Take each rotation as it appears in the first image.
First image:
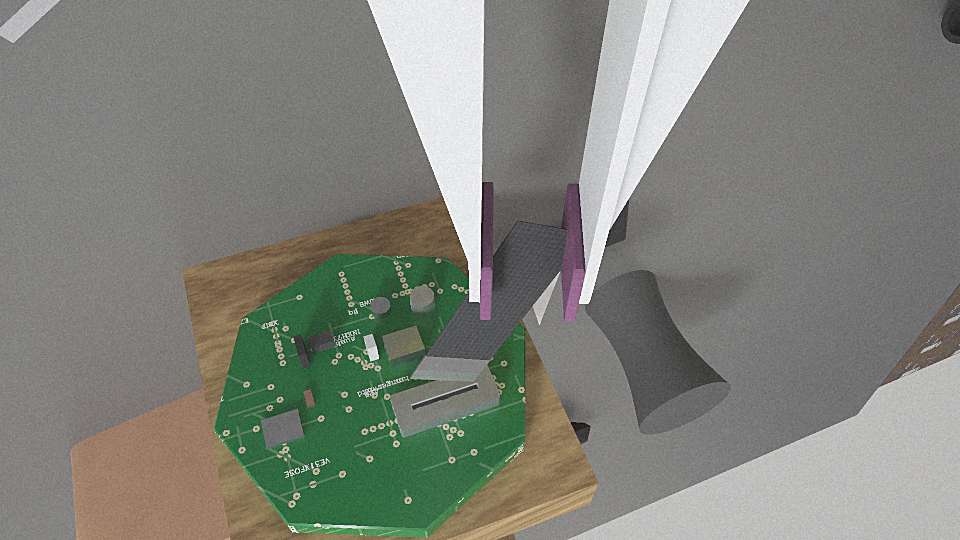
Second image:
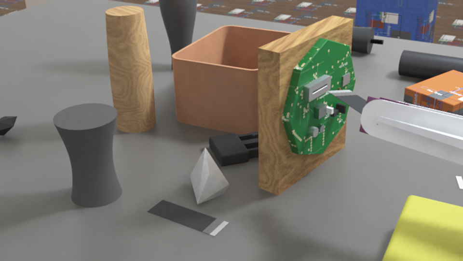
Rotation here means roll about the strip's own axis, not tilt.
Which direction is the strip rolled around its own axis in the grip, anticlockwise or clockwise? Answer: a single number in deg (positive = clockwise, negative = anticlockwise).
-16

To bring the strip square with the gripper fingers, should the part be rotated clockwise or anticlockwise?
clockwise
